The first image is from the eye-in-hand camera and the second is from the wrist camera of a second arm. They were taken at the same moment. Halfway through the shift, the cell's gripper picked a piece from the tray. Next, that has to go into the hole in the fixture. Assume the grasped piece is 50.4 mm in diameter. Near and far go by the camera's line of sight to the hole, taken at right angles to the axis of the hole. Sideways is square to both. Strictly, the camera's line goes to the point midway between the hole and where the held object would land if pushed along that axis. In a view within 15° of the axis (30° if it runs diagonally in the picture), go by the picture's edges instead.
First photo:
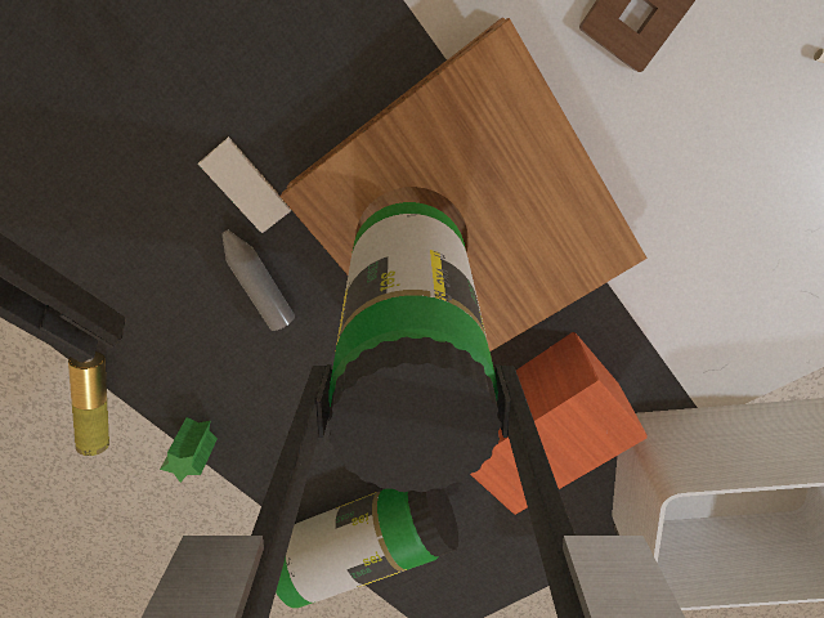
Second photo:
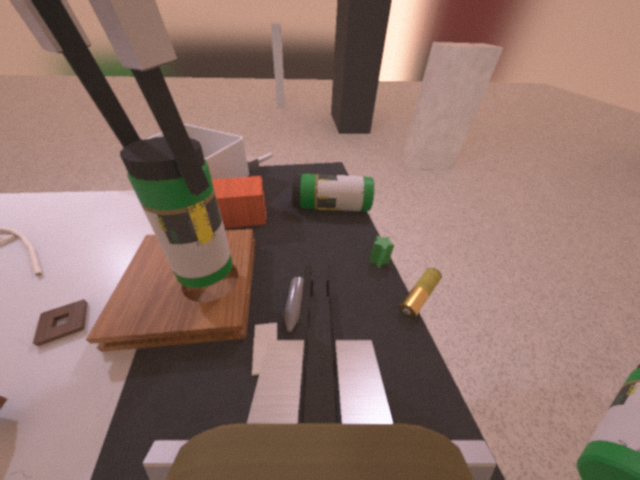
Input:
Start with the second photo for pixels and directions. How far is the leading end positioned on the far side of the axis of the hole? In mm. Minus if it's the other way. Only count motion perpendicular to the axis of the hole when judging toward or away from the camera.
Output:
-1.9
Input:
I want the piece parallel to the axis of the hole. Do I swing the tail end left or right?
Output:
left
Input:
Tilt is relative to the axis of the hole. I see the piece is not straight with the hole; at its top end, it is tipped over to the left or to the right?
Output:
It is tipped to the right.
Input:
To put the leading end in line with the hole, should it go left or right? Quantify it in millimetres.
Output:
0.8 mm right
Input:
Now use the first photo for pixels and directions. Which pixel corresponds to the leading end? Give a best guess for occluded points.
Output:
(408, 253)
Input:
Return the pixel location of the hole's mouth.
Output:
(411, 242)
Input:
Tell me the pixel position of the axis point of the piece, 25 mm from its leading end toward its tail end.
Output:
(409, 279)
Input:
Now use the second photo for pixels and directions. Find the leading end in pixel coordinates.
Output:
(205, 268)
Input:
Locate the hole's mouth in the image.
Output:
(210, 279)
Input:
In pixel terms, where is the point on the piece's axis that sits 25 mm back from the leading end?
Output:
(198, 249)
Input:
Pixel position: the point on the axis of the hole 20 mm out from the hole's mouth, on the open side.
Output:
(205, 265)
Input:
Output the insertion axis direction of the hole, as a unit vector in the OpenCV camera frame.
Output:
[-0.03, 0.73, 0.68]
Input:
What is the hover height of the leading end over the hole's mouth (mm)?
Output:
18.3
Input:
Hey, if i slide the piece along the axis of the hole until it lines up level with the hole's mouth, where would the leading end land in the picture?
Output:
(210, 280)
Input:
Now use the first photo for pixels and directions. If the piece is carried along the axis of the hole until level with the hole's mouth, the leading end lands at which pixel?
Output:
(409, 239)
